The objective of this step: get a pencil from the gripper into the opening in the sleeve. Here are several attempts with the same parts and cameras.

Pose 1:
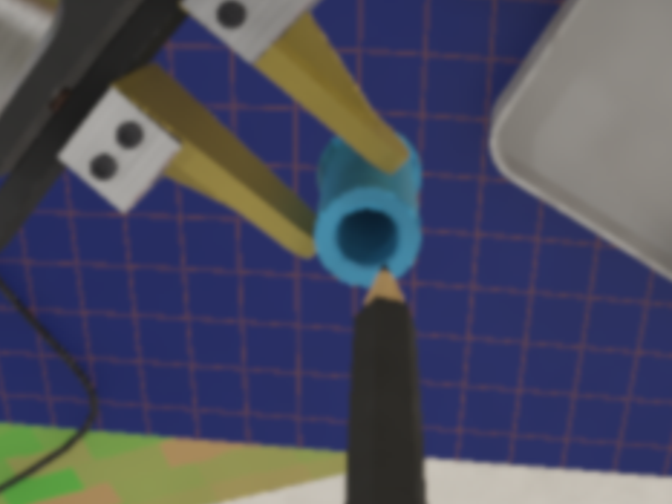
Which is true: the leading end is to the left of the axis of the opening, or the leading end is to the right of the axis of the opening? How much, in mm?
3.0 mm right

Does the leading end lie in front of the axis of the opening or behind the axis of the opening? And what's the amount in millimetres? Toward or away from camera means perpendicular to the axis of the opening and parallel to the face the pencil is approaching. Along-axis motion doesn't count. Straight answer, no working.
1.0 mm behind
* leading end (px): (384, 266)
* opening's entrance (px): (367, 238)
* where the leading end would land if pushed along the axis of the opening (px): (384, 244)
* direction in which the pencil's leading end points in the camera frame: [0.01, -0.53, 0.85]

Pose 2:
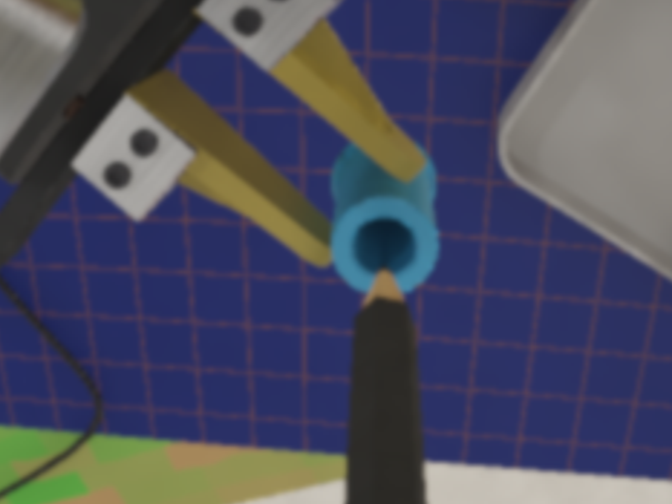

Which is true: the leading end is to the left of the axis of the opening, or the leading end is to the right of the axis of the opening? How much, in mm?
0.0 mm

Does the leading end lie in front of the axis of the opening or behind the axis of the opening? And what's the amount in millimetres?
0.0 mm
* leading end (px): (384, 266)
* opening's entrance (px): (384, 248)
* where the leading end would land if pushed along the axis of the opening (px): (384, 248)
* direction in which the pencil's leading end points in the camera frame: [0.01, -0.53, 0.85]

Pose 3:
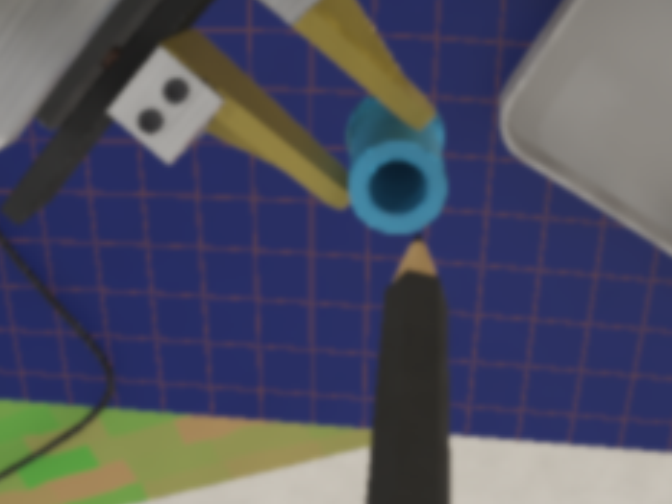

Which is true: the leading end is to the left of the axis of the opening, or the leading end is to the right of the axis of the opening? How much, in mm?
3.0 mm right

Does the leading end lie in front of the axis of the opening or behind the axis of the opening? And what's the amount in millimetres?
0.4 mm in front
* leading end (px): (418, 236)
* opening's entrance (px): (397, 188)
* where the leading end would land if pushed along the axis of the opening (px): (413, 185)
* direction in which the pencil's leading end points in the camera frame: [0.06, -0.57, 0.82]
